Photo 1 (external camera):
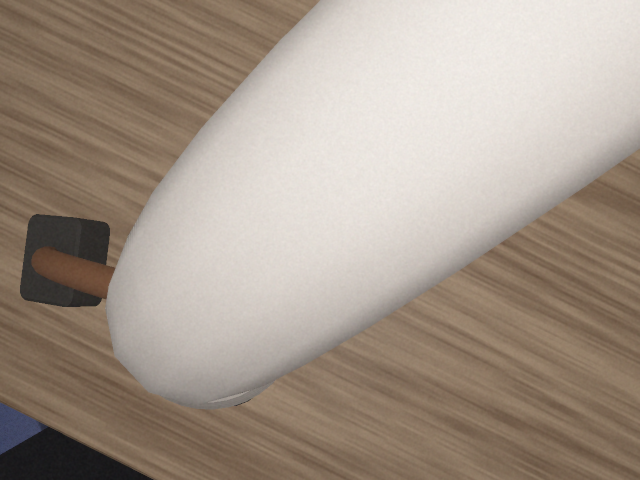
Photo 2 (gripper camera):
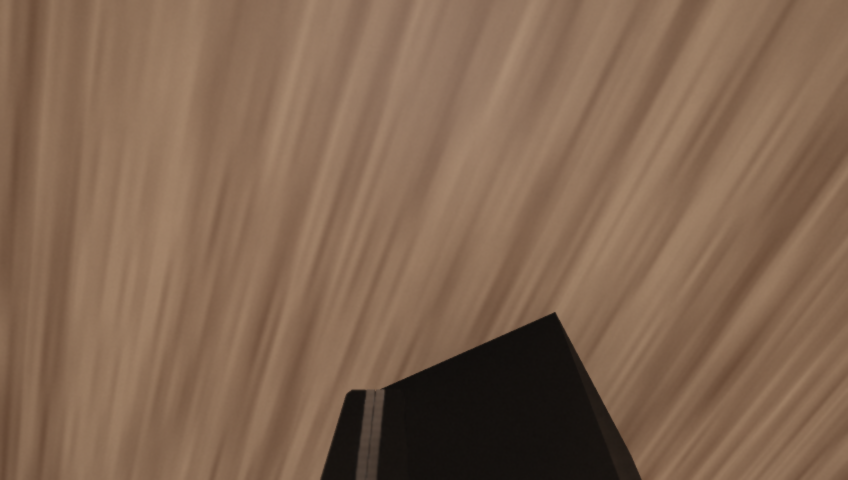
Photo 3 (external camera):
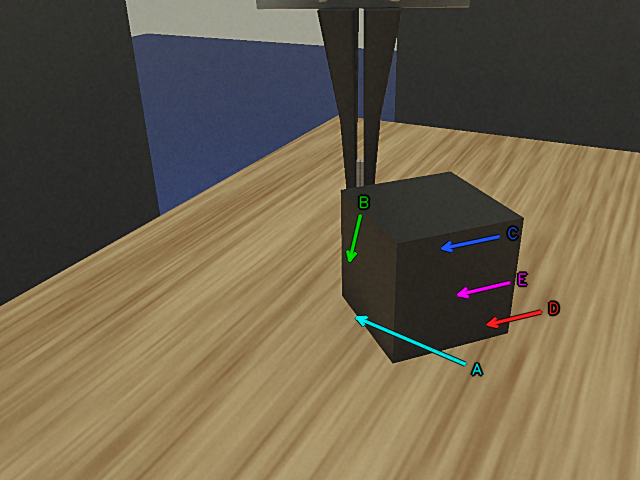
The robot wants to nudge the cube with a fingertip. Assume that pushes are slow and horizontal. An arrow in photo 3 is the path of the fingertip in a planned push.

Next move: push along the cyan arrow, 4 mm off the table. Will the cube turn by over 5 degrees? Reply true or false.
true
